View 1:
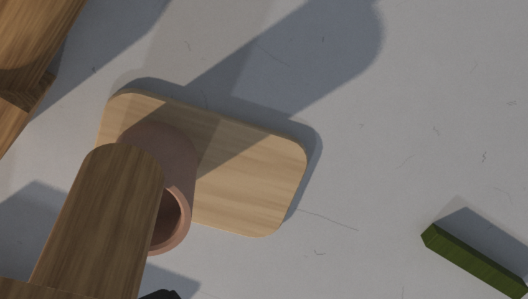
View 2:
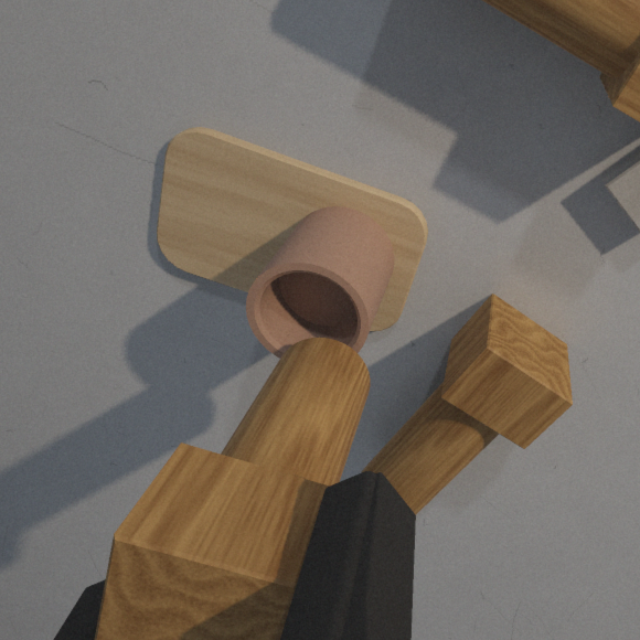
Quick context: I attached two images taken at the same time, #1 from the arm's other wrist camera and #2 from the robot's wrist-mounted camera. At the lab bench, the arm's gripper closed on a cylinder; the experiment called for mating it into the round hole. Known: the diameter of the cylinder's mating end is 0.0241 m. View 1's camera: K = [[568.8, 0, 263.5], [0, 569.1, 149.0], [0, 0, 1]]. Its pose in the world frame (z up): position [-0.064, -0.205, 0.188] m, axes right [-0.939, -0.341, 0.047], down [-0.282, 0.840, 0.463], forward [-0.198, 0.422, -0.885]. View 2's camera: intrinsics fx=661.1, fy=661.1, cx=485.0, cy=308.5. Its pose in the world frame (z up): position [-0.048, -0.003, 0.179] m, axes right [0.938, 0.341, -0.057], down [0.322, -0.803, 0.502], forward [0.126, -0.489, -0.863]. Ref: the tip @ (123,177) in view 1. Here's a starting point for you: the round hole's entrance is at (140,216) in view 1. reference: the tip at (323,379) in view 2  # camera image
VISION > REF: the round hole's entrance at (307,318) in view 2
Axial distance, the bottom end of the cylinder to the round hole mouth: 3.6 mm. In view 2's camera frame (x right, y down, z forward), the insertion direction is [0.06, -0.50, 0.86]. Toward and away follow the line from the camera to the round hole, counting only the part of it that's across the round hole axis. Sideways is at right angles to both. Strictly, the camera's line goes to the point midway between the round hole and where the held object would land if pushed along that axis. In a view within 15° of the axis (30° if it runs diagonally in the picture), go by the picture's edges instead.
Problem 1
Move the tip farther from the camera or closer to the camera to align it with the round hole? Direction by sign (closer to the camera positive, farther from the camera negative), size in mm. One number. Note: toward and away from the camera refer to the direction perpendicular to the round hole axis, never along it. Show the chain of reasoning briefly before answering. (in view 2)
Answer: View 2: tip at (323,379), round hole at (307,318)
View 1: tip at (123,177), round hole at (140,216)
Let g be the gap along the axis, d the offset away from view 2's camera, and s the offset to the right in view 2
s ≈ 10.4 mm
In view 2 it looks 12.0 mm out along the axis: 0.58 g + 0.81 d - 0.04 s = 12.0
In view 1 it looks -9.8 mm out along the axis: 0.58 g - 0.8 d - 0.16 s = -9.8
Solving: g = 3.6 mm, d = 12.8 mm
Final answer: 12.8

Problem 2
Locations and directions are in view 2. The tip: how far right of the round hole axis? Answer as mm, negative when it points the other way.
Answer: 10.4

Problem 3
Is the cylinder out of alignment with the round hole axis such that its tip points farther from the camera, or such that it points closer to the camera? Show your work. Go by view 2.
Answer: If it were straight, the cylinder would be seen about 40° from end-on
It's seen about 32° from end-on
Its rear end leans 40 - 32 = 8° closer to the camera, so its tip points farther from the camera
Final answer: Farther
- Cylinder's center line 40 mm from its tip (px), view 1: (87,282)
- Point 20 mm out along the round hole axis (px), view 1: (130,257)
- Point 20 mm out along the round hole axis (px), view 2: (281,364)
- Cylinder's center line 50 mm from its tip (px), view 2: (262,510)
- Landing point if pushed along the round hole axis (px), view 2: (327,371)
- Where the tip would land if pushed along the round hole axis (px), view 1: (125,171)
